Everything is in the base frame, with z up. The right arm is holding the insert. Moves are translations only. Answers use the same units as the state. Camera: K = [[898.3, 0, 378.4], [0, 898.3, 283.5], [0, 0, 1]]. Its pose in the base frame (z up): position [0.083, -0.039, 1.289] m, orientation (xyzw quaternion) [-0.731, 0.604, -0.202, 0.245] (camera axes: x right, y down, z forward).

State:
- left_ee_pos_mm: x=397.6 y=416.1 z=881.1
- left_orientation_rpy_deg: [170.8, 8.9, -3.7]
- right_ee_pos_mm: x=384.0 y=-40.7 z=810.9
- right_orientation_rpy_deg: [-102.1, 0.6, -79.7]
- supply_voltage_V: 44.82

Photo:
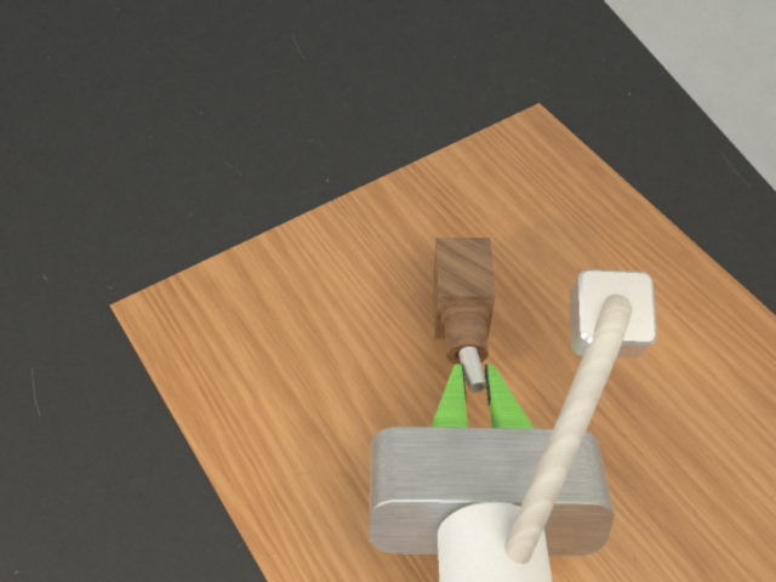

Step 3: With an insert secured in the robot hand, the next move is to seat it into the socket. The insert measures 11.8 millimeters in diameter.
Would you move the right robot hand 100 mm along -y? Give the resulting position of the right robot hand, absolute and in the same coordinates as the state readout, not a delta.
x=384.0 y=-140.7 z=810.9

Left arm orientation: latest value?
[170.8, 8.9, -3.7]
